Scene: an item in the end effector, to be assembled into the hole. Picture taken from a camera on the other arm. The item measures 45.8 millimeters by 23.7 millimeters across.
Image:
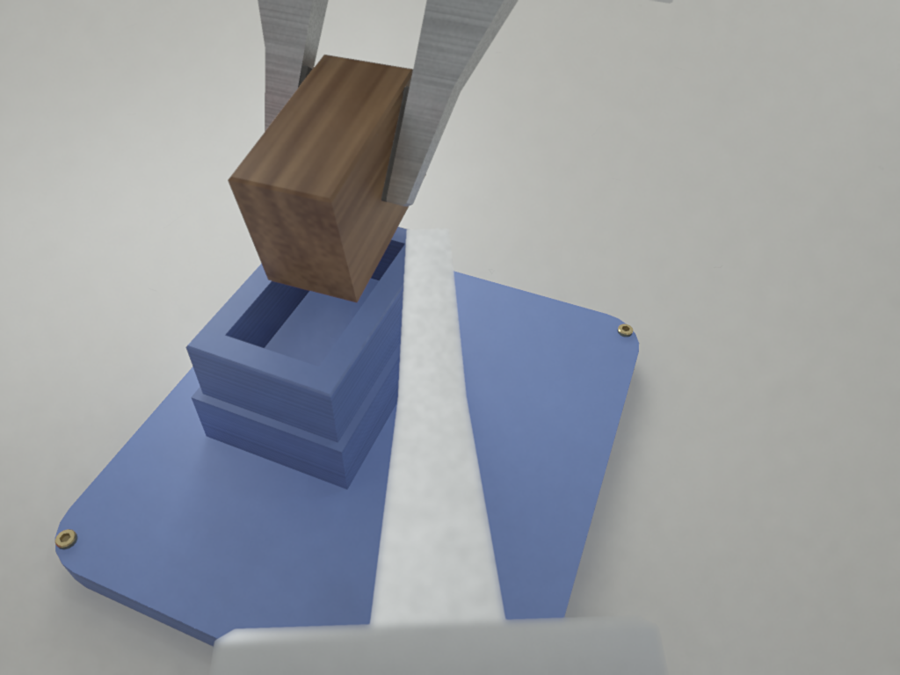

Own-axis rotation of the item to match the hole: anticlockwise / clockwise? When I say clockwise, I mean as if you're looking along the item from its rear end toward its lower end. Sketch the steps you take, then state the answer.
Across its lower end, its midline runs from (312, 217) to (392, 235)
Matched to the hole, that would run from (313, 216) to (391, 236)
So it's rolled about 2° anticlockwise
So: clockwise
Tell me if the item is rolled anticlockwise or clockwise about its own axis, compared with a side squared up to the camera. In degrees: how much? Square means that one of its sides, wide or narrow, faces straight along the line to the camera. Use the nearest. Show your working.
Across its lower end, its midline runs from (312, 217) to (392, 235)
Square to the camera, that would run from (308, 235) to (394, 217)
So it's rolled about 34° clockwise
So: 34° clockwise
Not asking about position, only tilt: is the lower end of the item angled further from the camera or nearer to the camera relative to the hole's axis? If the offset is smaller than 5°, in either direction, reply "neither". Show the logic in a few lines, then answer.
Lower end at (351, 226)
30 mm back along its center line: (329, 130)
If it were straight, that would be at (341, 120)
The difference has a component of 8.5 px nearer to the camera
At about 2.32 px/mm, that's 8.5 / 2.32 = 3.7 mm
Its rear end leans asin(3.7 / 30) = 7° that way, so its lower end points further from the camera
So: further
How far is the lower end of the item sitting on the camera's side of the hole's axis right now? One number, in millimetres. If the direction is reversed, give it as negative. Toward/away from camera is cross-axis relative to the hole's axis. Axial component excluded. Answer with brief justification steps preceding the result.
Lower end at (351, 226), hole at (321, 286)
Gap along the axis ≈ 6.0 mm
Pushed straight in, it lands at (353, 244)
Its miss has a component of 37.7 px further from the camera
Scale that way ≈ 2.57 px/mm
Offset = 37.7 / 2.57 = 14.7 mm
So: -14.7
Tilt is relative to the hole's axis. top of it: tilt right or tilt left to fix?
right
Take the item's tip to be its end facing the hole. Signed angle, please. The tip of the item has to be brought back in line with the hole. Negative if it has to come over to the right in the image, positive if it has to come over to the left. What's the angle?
6°
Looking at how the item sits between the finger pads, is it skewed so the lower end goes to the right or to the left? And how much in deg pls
2° right
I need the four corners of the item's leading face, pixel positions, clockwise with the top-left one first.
(347, 162), (423, 177), (356, 302), (272, 280)
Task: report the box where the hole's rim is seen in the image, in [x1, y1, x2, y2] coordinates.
[224, 220, 405, 366]
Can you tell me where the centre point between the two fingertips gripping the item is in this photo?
(337, 189)
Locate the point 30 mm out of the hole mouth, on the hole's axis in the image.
(306, 183)
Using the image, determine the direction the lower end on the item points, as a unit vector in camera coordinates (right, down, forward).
[0.05, 0.58, 0.81]
